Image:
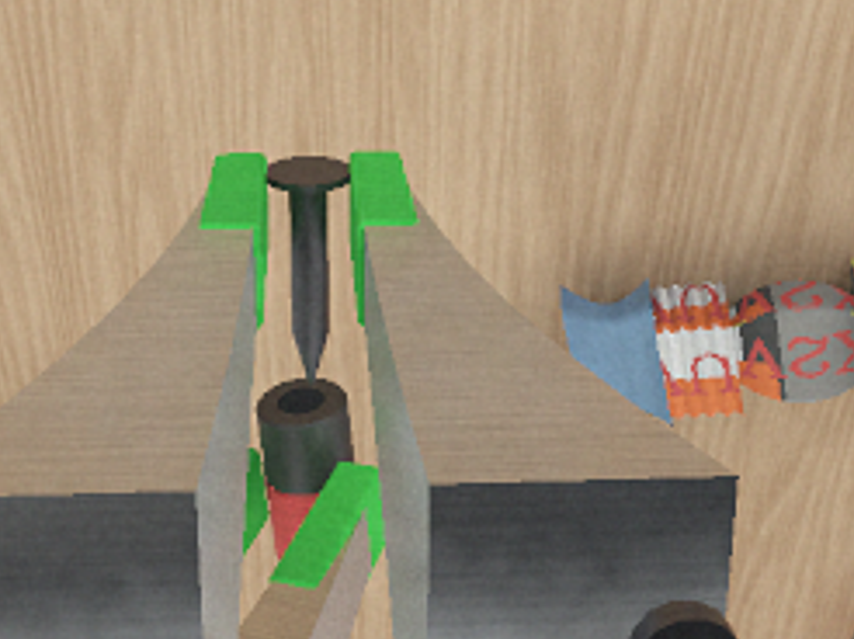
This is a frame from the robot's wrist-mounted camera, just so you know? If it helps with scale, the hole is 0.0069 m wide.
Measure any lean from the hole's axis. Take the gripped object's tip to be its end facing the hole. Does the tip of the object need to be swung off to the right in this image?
Yes.

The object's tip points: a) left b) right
a

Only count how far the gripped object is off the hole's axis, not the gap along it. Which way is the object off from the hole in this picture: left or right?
right

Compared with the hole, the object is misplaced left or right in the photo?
Right

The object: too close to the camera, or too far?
Too close
